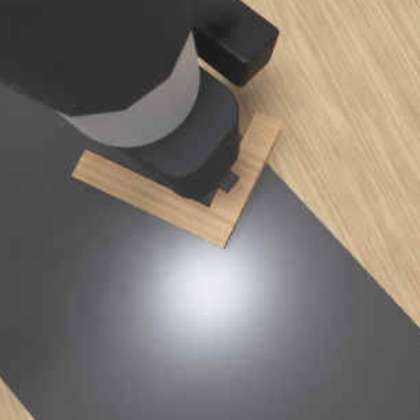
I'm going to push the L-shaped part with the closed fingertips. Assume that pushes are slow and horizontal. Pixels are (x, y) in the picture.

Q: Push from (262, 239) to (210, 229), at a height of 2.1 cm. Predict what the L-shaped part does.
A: It slides, and turns clockwise by about 15° (seen from above).
